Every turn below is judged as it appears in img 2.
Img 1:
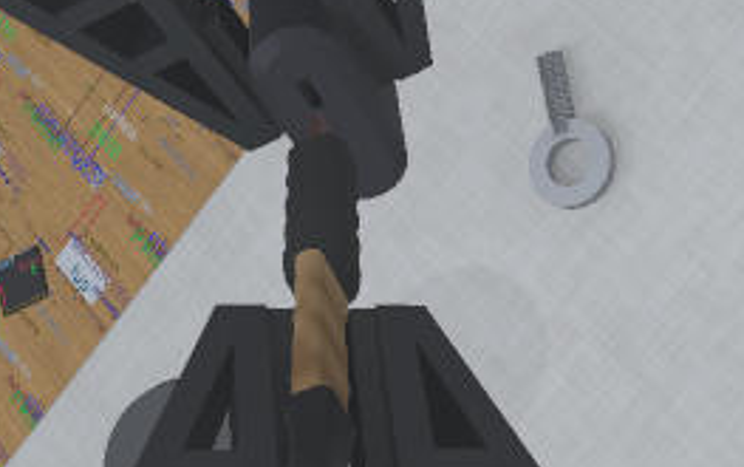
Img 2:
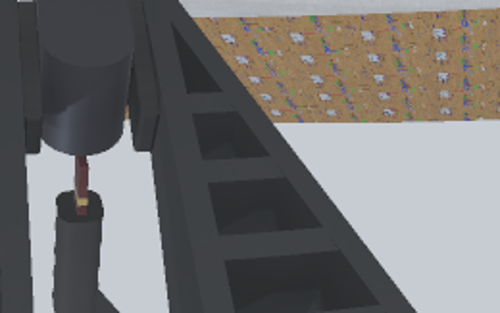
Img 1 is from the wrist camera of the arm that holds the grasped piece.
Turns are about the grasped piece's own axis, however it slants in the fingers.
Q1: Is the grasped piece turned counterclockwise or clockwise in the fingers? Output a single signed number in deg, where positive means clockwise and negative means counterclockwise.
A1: +28

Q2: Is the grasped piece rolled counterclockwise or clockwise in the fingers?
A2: Clockwise
